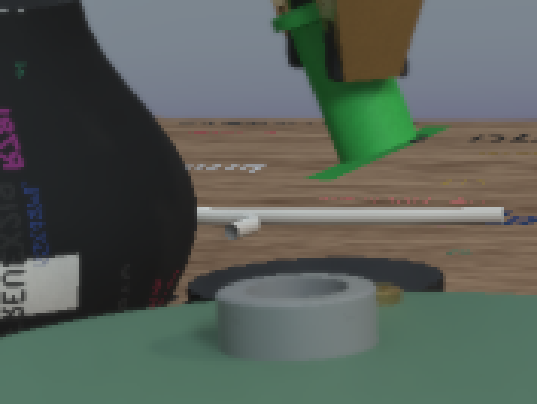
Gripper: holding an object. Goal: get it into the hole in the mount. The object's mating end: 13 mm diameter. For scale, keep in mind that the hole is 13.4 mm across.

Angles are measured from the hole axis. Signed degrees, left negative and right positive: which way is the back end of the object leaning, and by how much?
-18°
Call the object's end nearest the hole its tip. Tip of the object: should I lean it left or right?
Left.
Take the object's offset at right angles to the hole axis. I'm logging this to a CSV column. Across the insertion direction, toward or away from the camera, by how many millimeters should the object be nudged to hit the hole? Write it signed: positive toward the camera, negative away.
94
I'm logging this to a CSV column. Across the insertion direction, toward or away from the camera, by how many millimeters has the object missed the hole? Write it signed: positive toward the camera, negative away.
-94
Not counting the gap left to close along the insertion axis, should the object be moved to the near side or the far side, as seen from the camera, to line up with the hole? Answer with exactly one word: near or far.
near
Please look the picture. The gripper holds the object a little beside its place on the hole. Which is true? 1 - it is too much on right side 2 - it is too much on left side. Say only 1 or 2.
1
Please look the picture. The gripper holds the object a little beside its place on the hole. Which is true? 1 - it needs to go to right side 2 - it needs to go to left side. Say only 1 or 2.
2
